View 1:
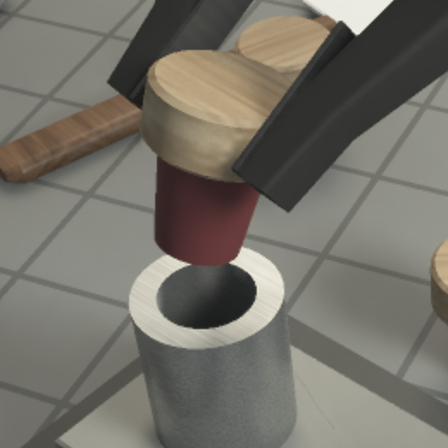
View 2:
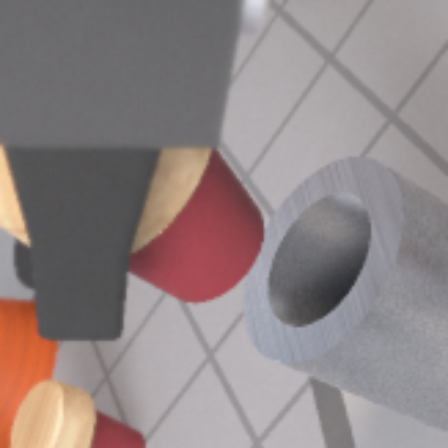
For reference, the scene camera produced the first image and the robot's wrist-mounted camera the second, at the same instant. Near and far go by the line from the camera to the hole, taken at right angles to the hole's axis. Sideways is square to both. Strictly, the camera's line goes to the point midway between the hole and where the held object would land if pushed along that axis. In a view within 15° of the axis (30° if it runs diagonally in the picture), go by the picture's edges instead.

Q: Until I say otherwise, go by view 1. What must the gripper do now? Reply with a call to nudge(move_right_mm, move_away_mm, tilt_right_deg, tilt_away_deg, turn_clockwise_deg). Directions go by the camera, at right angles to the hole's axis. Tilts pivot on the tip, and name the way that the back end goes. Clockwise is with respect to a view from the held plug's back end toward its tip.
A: nudge(0.2, 4.6, -17, -7, 0)

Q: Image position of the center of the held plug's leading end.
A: (197, 241)

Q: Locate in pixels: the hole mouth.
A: (206, 294)

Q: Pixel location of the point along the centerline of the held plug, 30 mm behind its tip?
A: (227, 87)

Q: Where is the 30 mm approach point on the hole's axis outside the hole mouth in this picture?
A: (185, 164)

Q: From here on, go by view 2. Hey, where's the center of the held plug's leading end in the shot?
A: (210, 247)

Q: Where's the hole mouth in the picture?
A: (316, 260)

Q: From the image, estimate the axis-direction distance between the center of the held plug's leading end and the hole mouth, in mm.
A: 17 mm

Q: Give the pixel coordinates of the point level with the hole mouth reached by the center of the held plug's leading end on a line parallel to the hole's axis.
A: (305, 292)

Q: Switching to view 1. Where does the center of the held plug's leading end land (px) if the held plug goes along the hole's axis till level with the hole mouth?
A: (208, 310)
